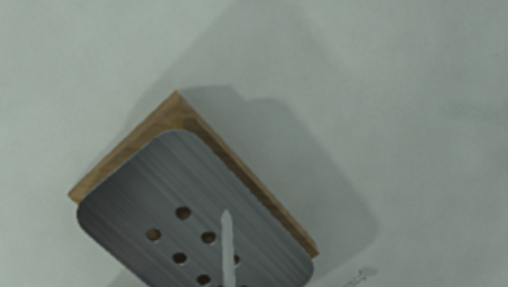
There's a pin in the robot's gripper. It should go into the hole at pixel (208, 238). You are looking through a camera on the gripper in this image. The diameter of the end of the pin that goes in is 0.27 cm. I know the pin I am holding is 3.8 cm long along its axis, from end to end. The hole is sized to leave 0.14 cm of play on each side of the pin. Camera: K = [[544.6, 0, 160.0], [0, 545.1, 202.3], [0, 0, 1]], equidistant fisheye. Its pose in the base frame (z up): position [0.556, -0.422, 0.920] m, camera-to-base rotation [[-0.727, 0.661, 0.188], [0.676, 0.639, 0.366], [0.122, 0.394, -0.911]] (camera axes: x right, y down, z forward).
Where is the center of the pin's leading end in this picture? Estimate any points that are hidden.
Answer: [226, 209]
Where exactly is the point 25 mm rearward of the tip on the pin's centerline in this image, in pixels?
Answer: [229, 272]
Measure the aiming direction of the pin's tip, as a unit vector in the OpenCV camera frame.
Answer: [0.07, -0.59, 0.81]
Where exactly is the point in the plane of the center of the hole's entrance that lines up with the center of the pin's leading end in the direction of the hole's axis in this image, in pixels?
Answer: [216, 143]
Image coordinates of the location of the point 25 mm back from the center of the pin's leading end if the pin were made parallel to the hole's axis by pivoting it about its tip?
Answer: [233, 265]
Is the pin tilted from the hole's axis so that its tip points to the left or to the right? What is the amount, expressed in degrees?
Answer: right, 3 deg
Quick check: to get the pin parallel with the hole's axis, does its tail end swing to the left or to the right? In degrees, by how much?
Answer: right, 3 deg
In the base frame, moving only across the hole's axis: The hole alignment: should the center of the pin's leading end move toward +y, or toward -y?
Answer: +y
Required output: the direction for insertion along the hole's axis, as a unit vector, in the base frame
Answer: [-0.20, 0.00, -0.98]
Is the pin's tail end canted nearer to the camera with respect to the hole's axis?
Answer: no
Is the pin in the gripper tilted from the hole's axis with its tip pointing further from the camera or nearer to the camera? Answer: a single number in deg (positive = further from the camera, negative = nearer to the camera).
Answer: -4
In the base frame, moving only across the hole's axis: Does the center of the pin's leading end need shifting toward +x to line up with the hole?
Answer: yes
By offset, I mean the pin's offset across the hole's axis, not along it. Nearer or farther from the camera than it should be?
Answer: nearer
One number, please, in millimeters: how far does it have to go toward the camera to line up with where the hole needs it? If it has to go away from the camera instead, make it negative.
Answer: -38.5 mm
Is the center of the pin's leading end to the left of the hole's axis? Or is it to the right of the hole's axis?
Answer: right
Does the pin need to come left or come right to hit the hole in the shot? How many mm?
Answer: Left, 6.4 mm
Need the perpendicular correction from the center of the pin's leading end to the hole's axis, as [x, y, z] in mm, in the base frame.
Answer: [26.5, 28.1, -5.4]
